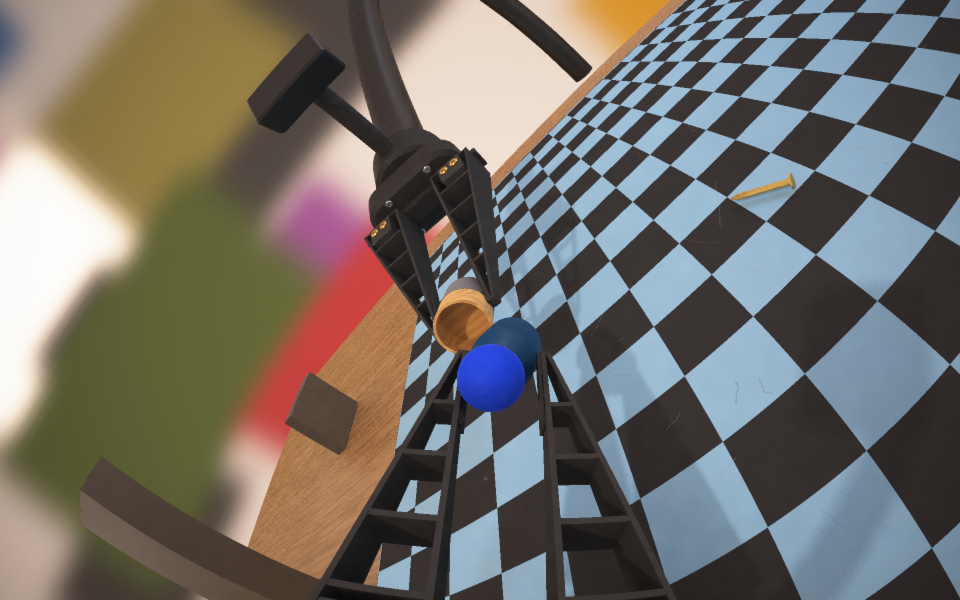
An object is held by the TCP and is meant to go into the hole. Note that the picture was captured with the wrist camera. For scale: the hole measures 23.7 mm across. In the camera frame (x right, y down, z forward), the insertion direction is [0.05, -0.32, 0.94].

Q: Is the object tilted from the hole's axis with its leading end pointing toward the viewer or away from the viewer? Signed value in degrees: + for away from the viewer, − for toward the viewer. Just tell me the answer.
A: 11

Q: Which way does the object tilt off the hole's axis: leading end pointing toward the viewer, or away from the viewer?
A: away

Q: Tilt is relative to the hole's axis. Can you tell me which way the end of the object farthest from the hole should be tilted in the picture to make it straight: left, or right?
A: Right

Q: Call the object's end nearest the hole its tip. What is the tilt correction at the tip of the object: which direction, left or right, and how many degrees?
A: Left, 10°
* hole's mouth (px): (462, 328)
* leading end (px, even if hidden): (512, 345)
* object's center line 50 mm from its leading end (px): (487, 383)
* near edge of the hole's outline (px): (464, 302)
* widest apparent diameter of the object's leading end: 55 px
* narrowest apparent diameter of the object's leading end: 53 px
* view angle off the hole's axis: 24 degrees
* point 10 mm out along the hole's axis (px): (460, 337)
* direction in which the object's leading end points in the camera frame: [0.21, -0.12, 0.97]
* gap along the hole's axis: 15.5 mm
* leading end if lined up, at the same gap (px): (458, 343)
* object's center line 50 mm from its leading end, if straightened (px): (513, 416)
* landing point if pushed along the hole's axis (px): (512, 330)
